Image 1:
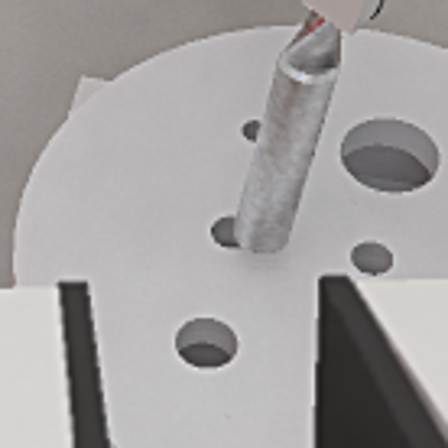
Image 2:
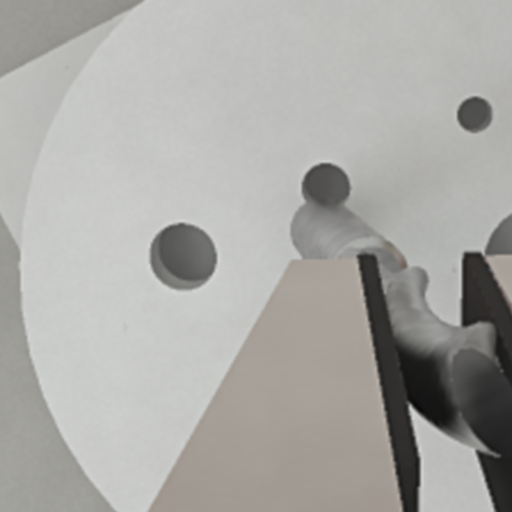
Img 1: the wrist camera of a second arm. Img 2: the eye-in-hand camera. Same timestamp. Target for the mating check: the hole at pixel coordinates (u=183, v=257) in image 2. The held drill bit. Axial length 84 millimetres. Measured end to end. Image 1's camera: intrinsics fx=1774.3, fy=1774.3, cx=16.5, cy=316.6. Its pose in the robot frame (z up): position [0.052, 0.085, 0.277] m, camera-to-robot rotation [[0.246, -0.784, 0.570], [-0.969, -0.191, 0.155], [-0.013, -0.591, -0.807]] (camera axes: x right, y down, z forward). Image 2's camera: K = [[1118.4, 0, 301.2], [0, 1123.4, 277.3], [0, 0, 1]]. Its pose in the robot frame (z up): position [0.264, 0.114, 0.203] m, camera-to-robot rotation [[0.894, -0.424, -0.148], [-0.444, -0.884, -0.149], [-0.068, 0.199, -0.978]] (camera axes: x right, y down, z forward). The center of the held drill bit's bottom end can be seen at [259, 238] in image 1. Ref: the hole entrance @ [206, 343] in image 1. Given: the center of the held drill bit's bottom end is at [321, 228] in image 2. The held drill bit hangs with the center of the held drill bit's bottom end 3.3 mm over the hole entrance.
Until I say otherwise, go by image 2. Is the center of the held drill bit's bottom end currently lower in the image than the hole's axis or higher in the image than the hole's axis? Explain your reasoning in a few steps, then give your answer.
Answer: Leading end at [321, 228], hole at [183, 257]
Gap along the axis ≈ 3.3 mm
Pushed straight in, it lands at [322, 225]
Its miss has a component of 33.3 px toward the top of the picture
Scale that way ≈ 6.56 px/mm
Offset = 33.3 / 6.56 = 5.1 mm
Final answer: higher
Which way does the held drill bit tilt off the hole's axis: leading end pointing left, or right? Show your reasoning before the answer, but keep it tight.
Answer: Leading end at [321, 228]
50 mm back along its center line: [392, 303]
If it were straight, that would be at [297, 305]
The difference has a component of 94.7 px right
At about 9.66 px/mm, that's 94.7 / 9.66 = 9.8 mm
Its back end leans asin(9.8 / 50) = 11° that way, so its leading end points left
Final answer: left
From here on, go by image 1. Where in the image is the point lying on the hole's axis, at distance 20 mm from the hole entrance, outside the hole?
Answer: [215, 269]
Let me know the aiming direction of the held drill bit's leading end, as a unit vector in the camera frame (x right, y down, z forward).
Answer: [-0.11, 0.70, 0.70]
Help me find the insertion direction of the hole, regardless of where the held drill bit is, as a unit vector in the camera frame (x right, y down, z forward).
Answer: [0.01, 0.59, 0.81]
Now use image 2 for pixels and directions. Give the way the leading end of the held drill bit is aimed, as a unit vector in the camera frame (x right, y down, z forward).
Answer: [-0.13, -0.20, 0.97]
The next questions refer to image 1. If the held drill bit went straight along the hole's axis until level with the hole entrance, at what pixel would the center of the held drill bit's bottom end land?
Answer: [257, 250]
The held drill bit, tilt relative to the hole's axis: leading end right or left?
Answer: left
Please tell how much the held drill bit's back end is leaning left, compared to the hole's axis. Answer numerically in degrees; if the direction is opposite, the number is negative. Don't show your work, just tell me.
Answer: -6
